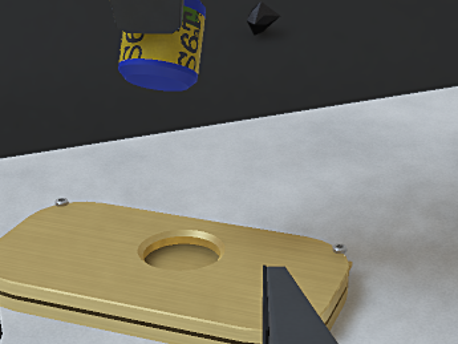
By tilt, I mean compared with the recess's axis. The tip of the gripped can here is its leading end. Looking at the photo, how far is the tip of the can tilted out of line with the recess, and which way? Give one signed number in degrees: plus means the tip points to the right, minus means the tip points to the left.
-10°
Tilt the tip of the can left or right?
Right
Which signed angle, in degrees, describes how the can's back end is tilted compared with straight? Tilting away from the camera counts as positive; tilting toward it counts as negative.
+31°
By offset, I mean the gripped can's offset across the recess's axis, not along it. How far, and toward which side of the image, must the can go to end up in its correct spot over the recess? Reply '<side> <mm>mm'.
right 4.7mm
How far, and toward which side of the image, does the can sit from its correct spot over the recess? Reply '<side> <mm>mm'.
left 4.7mm
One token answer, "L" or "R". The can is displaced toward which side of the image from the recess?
L
